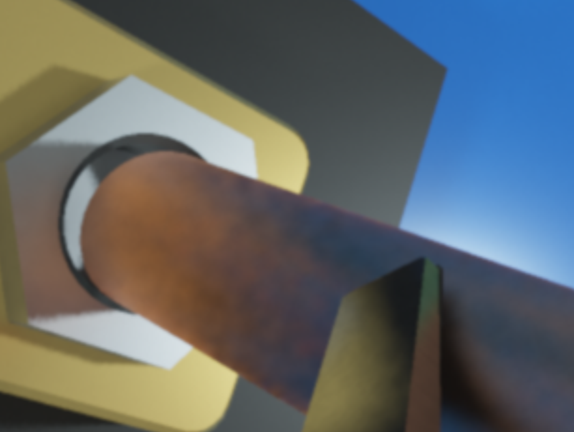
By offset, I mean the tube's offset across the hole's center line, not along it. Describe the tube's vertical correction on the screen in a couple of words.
Move it up
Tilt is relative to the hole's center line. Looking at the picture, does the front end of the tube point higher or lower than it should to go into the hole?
higher
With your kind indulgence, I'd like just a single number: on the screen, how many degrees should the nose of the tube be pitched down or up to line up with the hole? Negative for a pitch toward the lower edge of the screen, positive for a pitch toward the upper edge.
-13°
